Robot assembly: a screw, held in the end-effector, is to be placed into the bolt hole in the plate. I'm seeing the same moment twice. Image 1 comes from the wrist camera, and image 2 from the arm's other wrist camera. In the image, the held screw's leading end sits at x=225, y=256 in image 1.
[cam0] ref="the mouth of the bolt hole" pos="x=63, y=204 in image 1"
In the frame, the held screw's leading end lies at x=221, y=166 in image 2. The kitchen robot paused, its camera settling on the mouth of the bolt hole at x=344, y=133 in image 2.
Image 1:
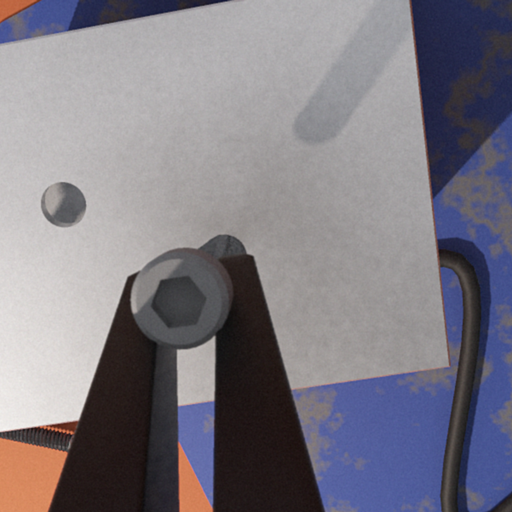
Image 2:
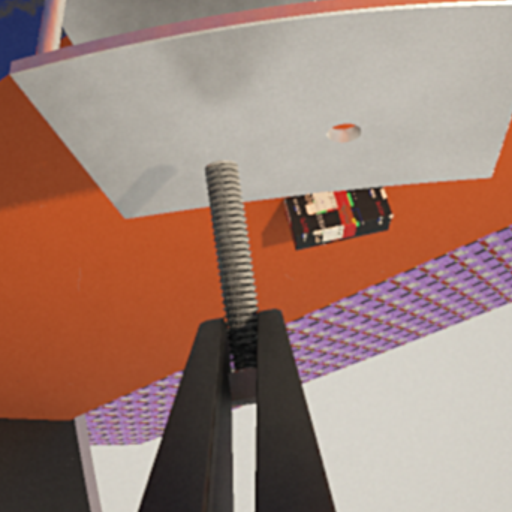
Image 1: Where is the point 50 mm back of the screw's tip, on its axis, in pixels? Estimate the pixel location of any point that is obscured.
x=183, y=297
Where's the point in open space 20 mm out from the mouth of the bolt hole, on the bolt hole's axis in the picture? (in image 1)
x=42, y=226
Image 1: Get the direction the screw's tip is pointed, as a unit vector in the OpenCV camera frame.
[0.14, -0.18, 0.97]
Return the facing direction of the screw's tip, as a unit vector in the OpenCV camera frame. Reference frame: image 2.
[-0.14, -0.98, 0.12]
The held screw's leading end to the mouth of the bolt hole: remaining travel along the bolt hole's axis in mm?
12.7 mm
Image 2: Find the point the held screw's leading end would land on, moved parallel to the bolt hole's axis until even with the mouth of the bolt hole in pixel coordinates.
x=219, y=122
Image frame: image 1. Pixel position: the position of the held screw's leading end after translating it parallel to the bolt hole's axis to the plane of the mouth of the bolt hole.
x=227, y=240
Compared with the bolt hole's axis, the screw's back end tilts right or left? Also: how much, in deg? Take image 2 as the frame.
right, 4 deg
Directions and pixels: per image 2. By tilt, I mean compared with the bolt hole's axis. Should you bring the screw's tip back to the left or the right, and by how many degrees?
The right, 4°
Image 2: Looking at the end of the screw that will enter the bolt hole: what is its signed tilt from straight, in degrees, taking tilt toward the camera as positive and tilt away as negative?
8°
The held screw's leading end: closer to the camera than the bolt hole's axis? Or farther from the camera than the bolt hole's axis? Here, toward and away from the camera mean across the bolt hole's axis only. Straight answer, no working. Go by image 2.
closer
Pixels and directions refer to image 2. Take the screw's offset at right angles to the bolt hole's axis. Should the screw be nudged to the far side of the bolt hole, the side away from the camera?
Yes
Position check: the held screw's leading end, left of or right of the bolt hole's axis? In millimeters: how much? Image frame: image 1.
right, 31.1 mm
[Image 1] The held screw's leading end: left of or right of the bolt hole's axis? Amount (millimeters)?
right, 31.1 mm
